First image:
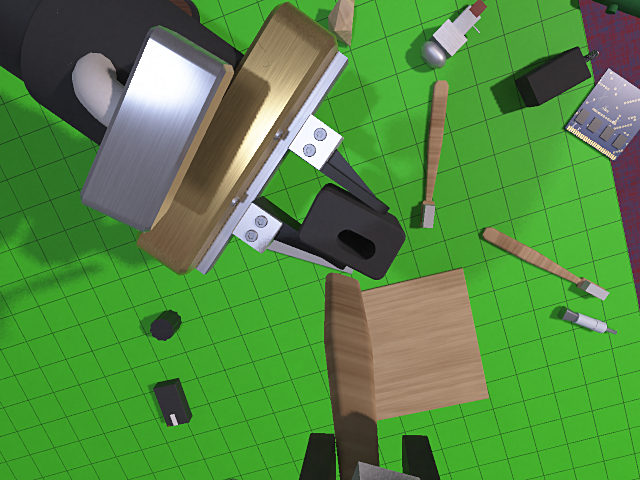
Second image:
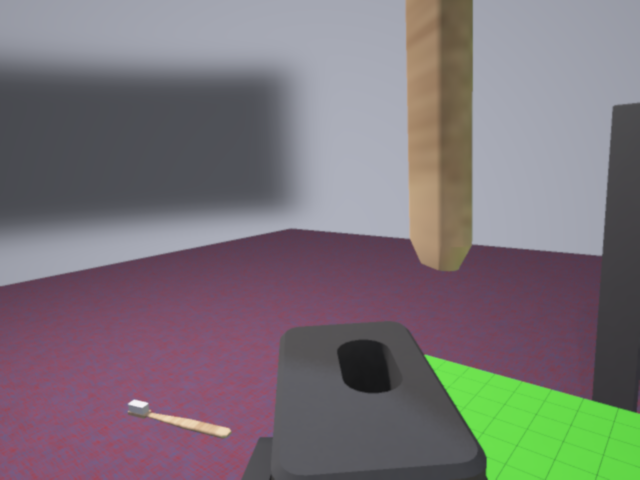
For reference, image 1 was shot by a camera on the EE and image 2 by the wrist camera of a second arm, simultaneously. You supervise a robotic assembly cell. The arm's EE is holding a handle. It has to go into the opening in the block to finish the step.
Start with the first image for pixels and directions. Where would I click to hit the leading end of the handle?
(342, 278)
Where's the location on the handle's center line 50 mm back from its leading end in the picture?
(347, 337)
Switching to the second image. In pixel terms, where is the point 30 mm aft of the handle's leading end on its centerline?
(437, 62)
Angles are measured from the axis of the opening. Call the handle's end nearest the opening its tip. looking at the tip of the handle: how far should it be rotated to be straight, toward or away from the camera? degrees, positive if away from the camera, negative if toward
+4°
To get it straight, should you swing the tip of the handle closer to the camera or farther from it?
farther
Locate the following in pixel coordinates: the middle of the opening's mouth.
(367, 363)
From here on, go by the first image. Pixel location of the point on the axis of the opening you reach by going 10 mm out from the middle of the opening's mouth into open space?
(356, 250)
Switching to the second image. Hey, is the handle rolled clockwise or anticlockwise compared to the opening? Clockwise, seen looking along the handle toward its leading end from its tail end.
anticlockwise
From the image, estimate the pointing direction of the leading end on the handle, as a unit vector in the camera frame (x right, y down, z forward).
[0.05, 0.99, 0.15]
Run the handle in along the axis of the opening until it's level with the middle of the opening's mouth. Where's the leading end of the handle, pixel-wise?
(437, 358)
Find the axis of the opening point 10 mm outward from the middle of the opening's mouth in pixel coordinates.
(366, 304)
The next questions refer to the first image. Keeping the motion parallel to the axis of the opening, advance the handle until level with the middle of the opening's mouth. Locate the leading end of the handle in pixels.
(343, 267)
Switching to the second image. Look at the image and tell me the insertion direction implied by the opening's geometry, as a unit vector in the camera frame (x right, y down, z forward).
[0.04, 0.98, 0.21]
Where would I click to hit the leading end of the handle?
(438, 265)
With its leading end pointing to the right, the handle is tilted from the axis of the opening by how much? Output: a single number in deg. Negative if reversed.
1
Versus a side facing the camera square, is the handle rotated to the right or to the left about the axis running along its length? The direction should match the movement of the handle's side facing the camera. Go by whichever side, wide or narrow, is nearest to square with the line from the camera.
right
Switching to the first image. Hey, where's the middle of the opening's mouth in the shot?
(356, 244)
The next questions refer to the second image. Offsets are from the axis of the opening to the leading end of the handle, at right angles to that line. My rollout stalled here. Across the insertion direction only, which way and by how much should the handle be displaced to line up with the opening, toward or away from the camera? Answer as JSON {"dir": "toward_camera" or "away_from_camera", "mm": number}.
{"dir": "toward_camera", "mm": 3}
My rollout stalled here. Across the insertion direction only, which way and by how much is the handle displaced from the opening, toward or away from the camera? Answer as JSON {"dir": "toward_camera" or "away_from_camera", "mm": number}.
{"dir": "away_from_camera", "mm": 3}
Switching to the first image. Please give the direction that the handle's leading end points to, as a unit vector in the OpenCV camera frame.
[0.02, -0.24, 0.97]
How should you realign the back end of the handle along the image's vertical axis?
Tilt it up
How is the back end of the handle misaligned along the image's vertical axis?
Tilted down
